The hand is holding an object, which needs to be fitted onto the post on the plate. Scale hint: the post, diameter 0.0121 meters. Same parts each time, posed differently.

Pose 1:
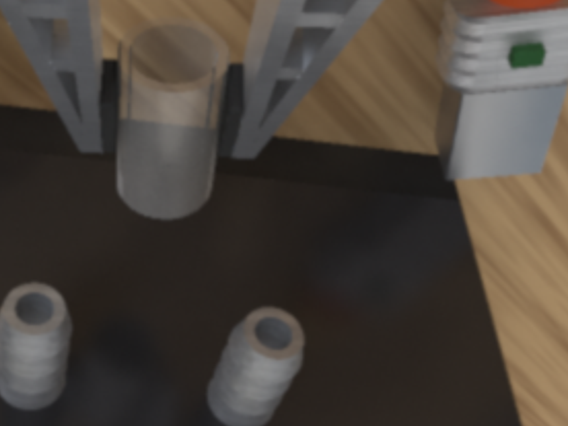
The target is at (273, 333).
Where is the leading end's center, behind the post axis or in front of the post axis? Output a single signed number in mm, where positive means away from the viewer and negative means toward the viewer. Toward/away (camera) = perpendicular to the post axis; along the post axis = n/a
18.3

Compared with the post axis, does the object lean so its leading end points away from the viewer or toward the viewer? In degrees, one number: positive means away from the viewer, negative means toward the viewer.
3

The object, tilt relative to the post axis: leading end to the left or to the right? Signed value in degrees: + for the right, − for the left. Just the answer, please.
6

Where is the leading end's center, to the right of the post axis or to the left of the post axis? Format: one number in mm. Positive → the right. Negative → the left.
-24.4
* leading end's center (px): (164, 182)

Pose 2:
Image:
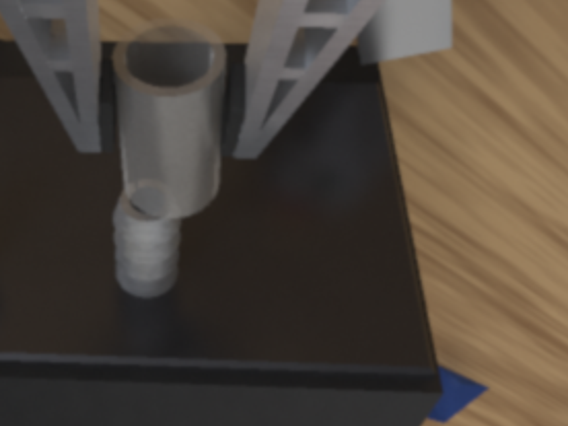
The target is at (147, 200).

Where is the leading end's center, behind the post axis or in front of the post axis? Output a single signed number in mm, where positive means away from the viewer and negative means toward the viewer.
0.2

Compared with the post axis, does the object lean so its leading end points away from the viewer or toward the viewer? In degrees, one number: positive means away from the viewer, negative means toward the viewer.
1

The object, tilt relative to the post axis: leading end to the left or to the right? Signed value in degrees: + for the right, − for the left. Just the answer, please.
2

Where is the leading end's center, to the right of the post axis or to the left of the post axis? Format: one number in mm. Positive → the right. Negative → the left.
4.0
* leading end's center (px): (171, 181)

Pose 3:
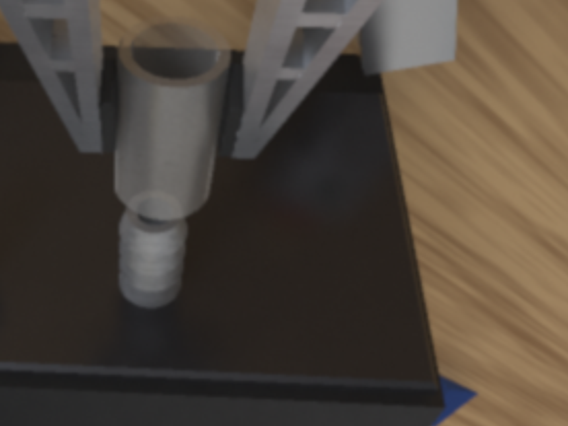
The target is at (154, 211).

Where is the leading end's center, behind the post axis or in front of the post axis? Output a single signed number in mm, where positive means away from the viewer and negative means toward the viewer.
1.5

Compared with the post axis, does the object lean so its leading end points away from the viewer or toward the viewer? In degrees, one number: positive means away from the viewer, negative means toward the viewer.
-3

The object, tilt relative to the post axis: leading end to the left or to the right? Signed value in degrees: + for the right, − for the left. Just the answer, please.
-1

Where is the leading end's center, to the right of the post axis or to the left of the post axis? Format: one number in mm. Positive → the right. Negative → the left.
1.0
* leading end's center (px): (162, 184)
